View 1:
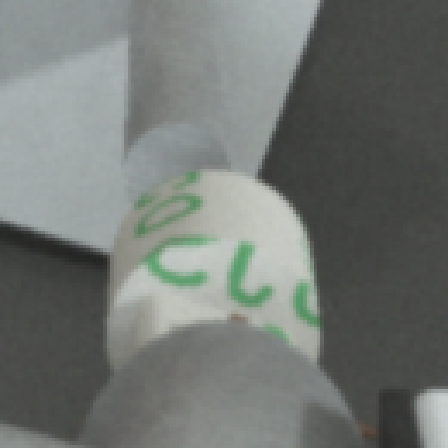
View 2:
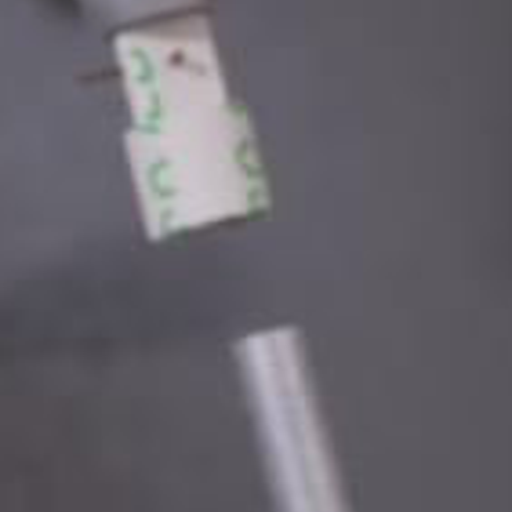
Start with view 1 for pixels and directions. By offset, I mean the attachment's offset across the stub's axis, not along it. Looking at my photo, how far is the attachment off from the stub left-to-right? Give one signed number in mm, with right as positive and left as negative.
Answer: +3 mm
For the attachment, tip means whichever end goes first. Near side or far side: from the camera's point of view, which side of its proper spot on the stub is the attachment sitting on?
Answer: Far side
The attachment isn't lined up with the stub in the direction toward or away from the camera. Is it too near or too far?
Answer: Too far
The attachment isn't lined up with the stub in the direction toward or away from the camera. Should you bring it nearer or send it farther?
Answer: Nearer
